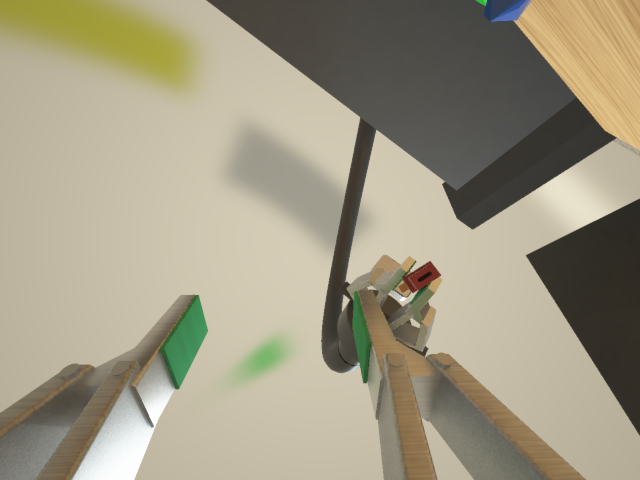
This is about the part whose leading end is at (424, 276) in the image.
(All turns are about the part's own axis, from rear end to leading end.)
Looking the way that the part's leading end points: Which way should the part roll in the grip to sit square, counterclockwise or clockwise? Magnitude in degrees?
Clockwise, 18°
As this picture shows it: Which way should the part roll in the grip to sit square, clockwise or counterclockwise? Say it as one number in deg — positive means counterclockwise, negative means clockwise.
18
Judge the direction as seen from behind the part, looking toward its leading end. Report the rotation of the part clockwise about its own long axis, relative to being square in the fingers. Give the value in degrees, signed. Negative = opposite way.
-18
